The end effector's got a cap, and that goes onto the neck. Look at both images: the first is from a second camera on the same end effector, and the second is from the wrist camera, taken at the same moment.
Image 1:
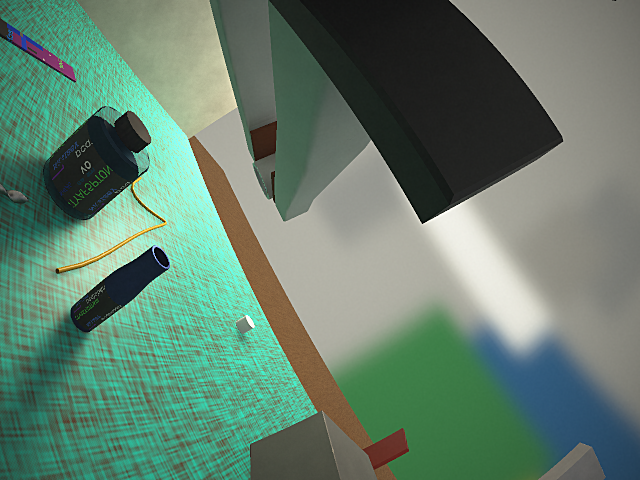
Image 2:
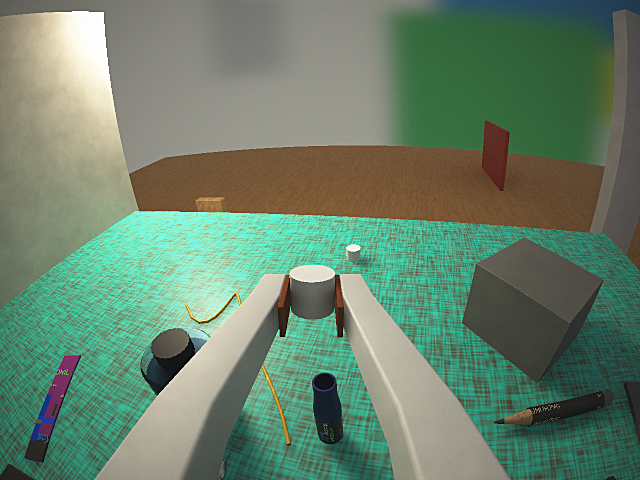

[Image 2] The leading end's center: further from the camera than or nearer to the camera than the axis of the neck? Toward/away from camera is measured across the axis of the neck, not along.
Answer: Nearer
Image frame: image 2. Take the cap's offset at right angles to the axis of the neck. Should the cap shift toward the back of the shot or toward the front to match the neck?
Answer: Toward the back
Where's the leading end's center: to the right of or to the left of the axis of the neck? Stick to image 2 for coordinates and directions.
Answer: Left
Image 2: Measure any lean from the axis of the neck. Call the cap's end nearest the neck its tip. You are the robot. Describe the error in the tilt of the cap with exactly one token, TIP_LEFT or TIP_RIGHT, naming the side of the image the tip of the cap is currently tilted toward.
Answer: TIP_LEFT
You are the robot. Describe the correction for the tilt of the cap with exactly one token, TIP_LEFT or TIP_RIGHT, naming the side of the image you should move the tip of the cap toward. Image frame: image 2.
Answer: TIP_RIGHT
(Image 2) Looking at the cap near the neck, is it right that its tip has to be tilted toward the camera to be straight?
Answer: No
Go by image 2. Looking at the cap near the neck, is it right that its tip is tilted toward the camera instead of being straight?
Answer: Yes
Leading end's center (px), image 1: (260, 181)
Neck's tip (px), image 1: (161, 256)
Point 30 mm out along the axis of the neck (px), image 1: (207, 224)
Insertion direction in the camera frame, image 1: [-0.85, 0.53, -0.02]
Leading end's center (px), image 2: (312, 308)
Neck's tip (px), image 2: (324, 381)
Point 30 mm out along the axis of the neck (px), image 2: (320, 348)
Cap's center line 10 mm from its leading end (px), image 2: (312, 287)
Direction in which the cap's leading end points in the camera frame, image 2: [0.00, 0.96, 0.29]
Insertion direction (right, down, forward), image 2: [0.08, 0.88, 0.47]
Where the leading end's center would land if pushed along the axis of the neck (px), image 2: (323, 391)
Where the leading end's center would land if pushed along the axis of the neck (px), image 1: (153, 254)
